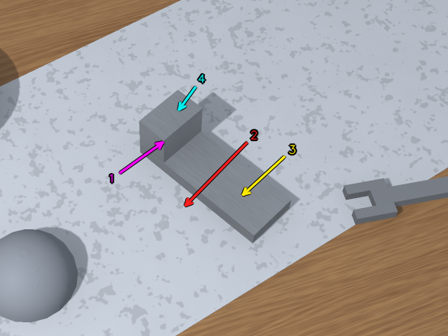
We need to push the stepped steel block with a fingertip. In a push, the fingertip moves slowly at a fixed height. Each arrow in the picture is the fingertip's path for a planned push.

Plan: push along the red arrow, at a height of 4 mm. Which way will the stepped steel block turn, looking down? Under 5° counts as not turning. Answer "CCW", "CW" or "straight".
CW
